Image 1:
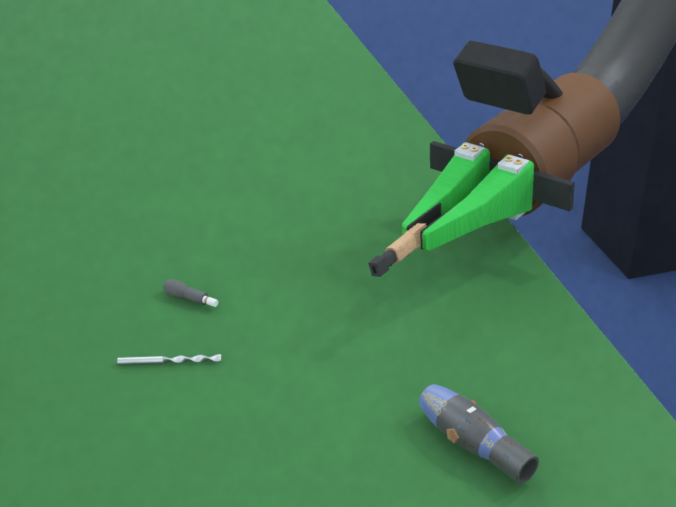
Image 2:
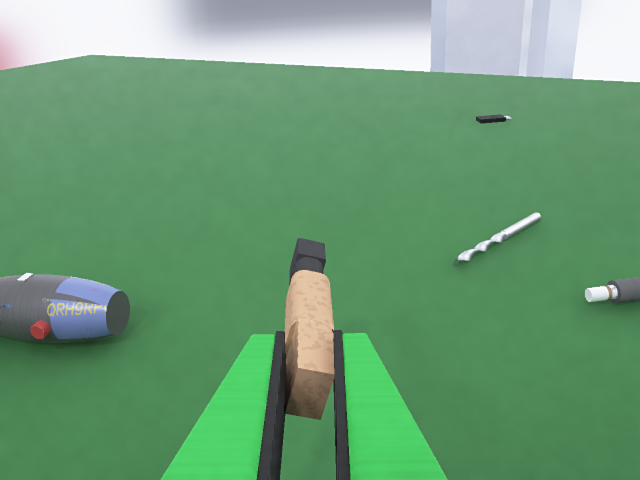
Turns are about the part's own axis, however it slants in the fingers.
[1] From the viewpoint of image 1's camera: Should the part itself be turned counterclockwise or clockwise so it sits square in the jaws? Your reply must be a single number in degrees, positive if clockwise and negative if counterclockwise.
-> +15
